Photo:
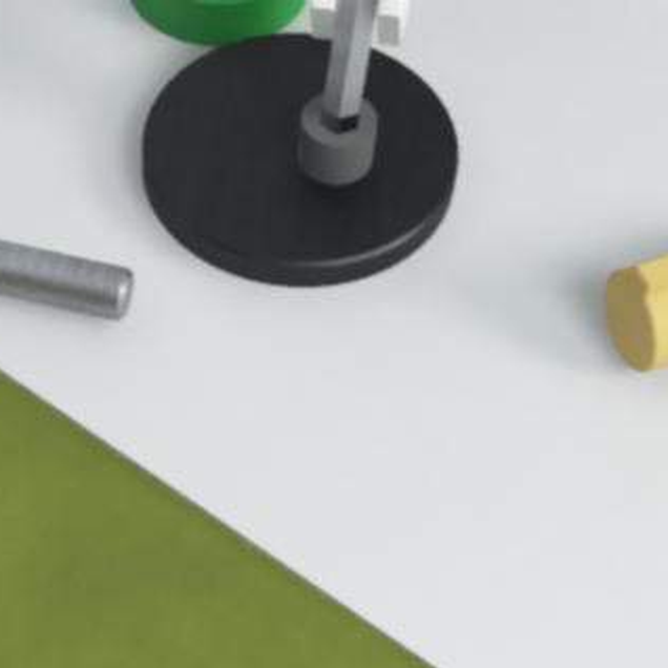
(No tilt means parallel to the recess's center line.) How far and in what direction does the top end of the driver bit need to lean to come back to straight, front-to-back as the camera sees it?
2° toward the camera
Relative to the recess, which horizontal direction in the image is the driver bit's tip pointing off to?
Left
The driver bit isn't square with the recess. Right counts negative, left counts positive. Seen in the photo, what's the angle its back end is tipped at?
-2°
